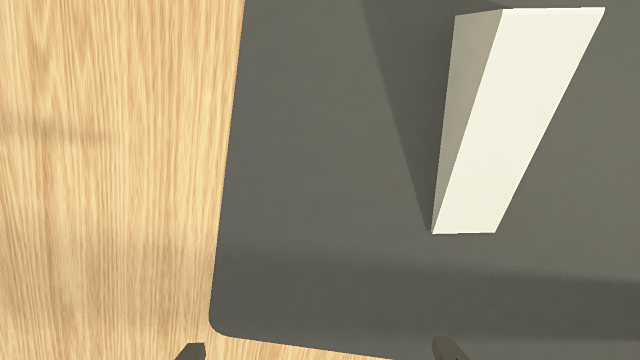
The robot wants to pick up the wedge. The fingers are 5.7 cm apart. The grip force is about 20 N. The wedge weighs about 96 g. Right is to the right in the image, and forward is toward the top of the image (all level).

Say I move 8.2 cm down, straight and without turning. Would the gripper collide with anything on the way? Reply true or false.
false

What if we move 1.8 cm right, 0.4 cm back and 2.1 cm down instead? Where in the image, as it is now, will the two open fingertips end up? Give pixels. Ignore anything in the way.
[285, 304] and [468, 299]
